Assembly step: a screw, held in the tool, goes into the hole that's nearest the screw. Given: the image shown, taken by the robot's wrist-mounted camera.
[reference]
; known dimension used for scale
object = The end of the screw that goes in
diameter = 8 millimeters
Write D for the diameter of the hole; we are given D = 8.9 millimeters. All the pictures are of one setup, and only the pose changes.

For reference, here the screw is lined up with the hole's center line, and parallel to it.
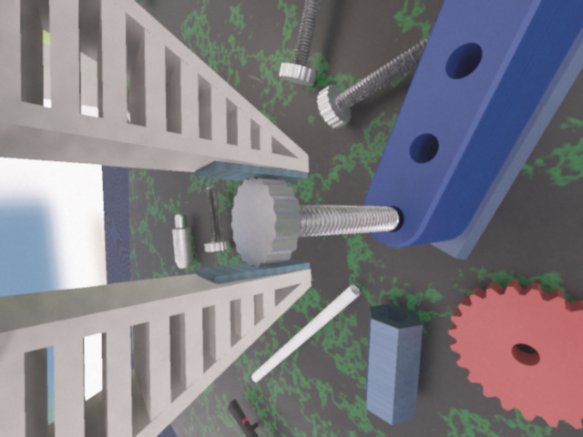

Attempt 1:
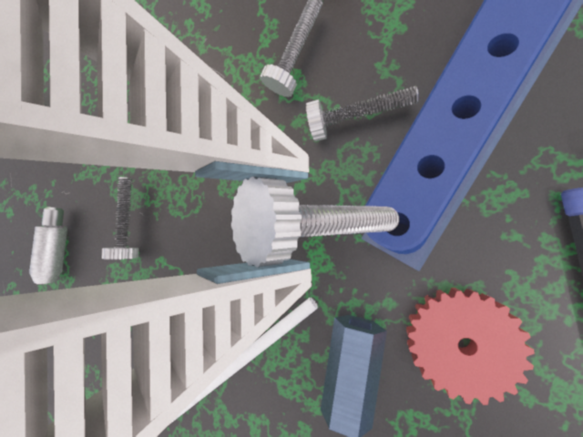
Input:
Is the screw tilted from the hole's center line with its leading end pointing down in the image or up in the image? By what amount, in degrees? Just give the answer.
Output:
Up, 6.7 degrees
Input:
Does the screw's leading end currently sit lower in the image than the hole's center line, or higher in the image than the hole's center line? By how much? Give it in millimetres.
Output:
0 mm
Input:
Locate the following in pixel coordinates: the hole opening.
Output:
[396, 224]
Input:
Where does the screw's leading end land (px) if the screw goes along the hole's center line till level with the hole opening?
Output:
[391, 224]
